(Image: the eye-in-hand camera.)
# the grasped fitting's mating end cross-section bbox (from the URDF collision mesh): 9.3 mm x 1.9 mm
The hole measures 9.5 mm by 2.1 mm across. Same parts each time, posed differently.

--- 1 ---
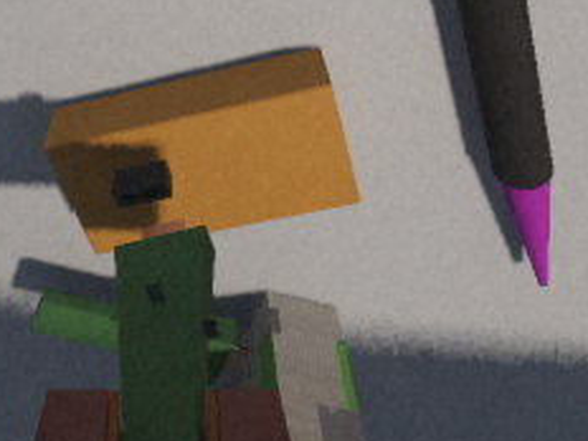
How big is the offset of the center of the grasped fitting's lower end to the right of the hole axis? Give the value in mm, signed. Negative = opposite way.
+5
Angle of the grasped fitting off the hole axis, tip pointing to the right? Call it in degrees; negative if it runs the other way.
-1
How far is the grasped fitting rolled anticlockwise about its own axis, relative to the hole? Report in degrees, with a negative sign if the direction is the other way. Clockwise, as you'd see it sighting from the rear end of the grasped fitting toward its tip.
+1
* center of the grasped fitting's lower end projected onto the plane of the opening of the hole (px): (166, 194)

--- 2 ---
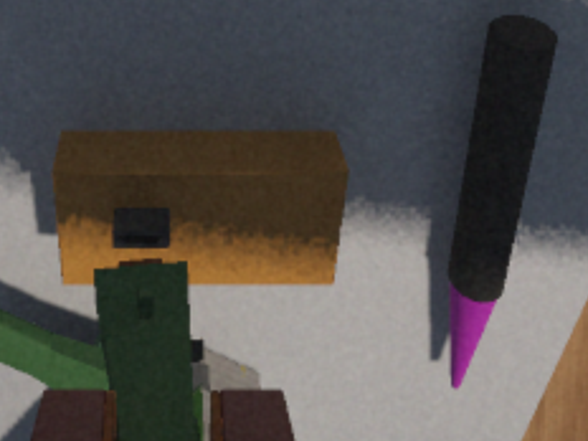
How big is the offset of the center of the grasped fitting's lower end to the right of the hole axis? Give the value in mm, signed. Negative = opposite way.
0
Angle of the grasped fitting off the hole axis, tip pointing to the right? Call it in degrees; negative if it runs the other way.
-6
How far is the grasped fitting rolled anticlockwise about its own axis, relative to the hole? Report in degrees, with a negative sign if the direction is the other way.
0
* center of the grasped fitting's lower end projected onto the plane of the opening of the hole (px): (140, 239)

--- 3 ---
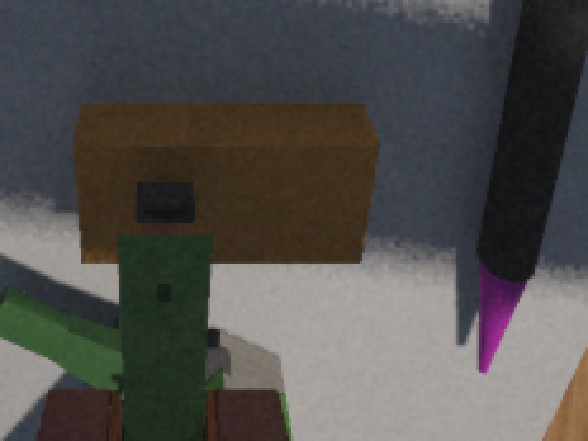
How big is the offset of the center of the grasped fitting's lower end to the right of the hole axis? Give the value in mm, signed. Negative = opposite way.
0
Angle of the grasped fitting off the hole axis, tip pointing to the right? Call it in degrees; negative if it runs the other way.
0
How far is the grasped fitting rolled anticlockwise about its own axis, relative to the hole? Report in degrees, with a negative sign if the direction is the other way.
0
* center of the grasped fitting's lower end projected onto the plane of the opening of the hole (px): (165, 213)

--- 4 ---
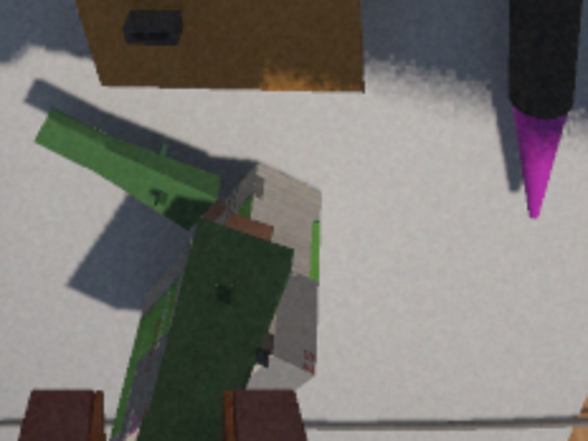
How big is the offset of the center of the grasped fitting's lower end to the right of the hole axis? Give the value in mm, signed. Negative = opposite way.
+30
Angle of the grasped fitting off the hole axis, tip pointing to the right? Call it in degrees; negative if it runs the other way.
+9
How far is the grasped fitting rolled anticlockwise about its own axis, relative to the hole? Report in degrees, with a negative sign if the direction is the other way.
-10
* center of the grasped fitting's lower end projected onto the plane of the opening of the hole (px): (265, 119)

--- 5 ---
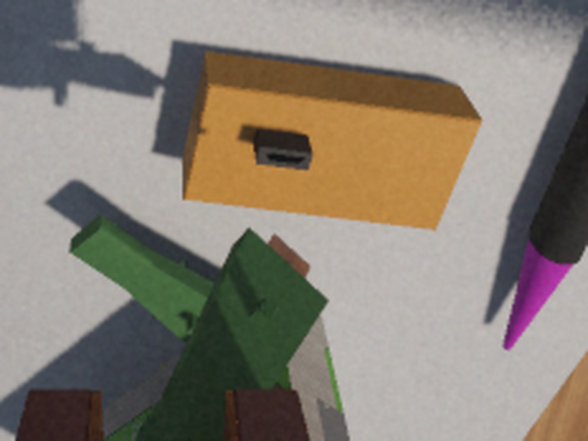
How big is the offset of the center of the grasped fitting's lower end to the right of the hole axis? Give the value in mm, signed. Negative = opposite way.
-3
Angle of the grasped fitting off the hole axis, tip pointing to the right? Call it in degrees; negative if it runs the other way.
+31
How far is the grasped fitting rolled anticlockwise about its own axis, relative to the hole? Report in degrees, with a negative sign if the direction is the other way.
-18
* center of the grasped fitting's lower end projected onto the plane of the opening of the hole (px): (273, 168)

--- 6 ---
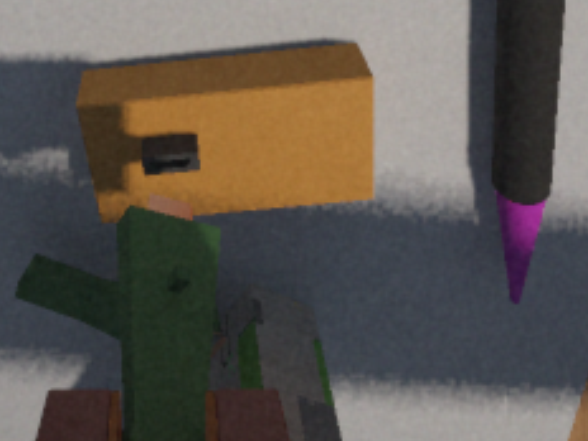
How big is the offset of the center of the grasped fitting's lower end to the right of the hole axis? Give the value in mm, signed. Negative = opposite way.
0
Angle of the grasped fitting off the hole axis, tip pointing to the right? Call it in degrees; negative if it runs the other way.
+1
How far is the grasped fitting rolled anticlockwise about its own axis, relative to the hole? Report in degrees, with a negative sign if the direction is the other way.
-30
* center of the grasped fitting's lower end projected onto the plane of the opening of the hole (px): (169, 158)

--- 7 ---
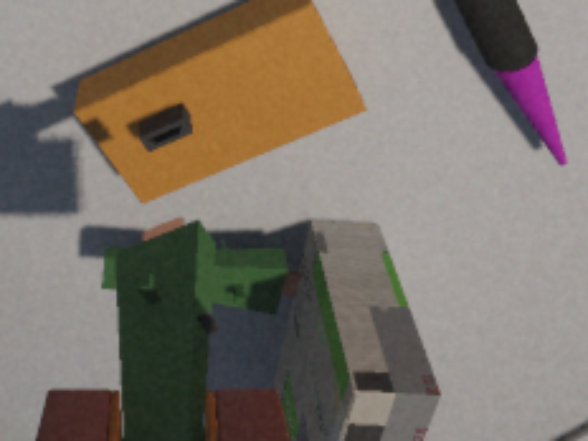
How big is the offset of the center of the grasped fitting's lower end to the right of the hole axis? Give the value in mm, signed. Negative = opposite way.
0
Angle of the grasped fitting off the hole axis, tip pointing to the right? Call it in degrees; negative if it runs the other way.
0
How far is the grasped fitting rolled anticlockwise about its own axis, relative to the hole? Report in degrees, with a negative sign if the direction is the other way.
0
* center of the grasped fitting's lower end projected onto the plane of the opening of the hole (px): (165, 135)

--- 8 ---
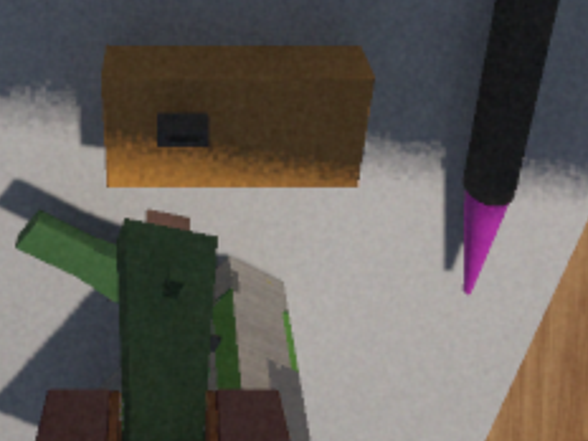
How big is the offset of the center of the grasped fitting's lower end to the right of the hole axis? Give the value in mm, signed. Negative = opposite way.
-4
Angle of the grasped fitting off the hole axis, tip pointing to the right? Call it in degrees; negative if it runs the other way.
0
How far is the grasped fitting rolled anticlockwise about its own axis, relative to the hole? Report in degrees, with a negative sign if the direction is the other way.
-16
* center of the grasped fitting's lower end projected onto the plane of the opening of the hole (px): (167, 135)
